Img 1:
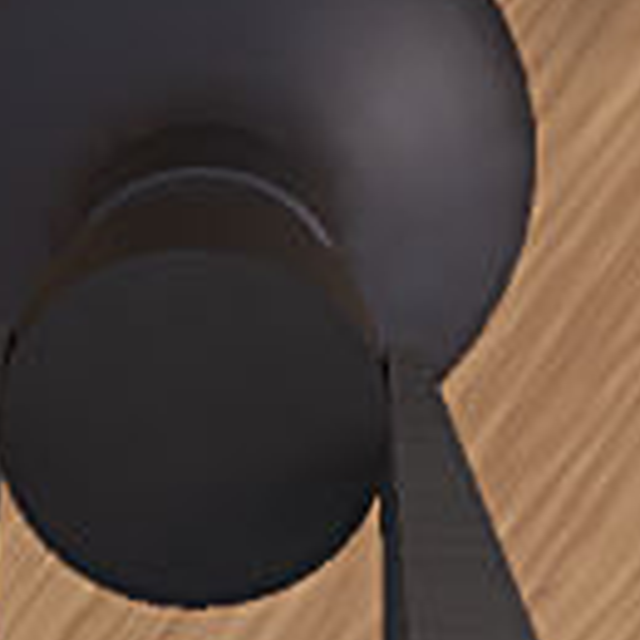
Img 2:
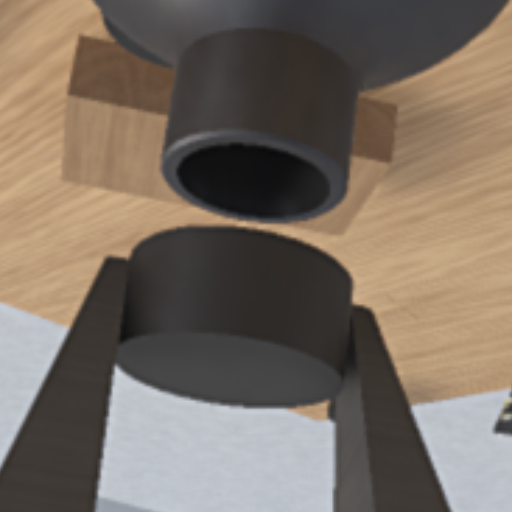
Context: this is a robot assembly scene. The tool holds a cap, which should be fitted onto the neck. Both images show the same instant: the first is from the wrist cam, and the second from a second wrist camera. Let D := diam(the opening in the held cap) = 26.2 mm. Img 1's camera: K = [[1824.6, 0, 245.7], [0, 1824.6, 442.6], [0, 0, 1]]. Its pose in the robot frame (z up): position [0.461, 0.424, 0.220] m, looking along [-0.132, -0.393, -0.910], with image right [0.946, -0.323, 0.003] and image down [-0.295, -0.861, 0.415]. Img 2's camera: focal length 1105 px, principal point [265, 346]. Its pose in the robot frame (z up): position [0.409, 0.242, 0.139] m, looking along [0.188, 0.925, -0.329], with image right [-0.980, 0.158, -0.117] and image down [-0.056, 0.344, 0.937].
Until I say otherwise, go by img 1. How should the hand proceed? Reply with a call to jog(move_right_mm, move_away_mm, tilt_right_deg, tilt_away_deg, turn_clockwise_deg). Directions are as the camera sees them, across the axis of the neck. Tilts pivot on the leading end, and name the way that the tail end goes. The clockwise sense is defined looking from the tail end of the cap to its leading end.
jog(0.1, 0.0, 0, 0, 0)

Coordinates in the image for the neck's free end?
[201, 310]

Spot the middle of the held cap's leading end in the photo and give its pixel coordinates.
[197, 367]

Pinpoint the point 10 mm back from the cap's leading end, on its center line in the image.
[195, 416]

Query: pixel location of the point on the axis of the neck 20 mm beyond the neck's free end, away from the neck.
[196, 399]

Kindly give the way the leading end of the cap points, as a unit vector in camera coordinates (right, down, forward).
[0.00, -0.41, 0.91]

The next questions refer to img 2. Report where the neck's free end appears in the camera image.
[253, 183]

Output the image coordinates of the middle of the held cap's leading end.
[241, 273]

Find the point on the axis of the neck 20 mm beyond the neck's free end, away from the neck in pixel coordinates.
[234, 320]

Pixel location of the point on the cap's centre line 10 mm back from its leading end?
[231, 345]

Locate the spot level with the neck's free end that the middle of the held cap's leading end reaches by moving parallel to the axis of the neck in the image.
[254, 183]

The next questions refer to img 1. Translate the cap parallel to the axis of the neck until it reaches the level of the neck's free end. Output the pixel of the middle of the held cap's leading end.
[200, 309]
